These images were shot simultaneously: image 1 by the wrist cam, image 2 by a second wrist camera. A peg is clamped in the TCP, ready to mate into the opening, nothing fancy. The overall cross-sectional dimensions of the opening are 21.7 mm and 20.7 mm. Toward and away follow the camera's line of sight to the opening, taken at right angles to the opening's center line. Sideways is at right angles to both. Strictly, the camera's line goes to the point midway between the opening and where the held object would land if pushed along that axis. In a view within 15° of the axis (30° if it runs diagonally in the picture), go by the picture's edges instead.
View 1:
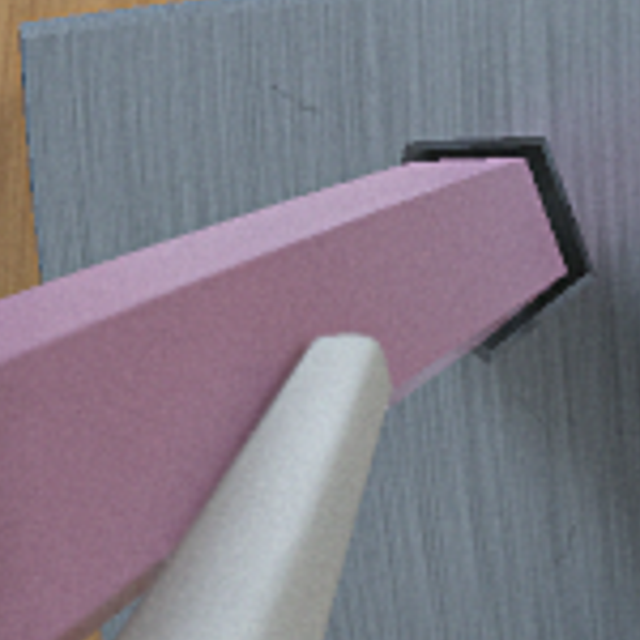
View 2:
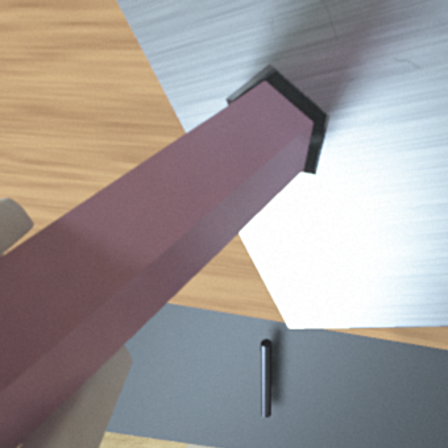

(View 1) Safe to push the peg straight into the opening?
Yes. It's lined up and straight, so guide it straight in.
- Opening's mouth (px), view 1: (480, 241)
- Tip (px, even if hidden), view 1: (475, 241)
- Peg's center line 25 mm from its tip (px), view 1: (378, 290)
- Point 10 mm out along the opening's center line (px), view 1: (445, 258)
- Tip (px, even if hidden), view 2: (274, 128)
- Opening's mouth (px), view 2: (279, 125)
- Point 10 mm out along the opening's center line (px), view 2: (254, 145)
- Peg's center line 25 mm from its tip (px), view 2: (205, 184)
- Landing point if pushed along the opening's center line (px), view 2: (278, 125)
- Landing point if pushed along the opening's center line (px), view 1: (480, 239)
